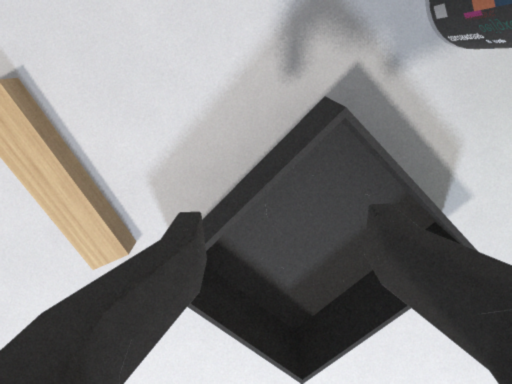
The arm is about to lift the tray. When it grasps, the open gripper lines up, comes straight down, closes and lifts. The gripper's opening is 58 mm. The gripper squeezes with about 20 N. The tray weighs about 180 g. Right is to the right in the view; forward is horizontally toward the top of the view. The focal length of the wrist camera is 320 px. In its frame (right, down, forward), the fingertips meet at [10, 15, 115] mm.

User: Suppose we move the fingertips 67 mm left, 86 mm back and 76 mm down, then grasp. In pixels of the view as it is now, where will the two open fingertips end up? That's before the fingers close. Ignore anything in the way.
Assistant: [127, 289] and [213, 286]

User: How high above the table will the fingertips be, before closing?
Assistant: 59 mm

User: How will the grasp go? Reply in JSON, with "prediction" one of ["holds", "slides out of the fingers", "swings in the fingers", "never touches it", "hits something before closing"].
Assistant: {"prediction": "never touches it"}
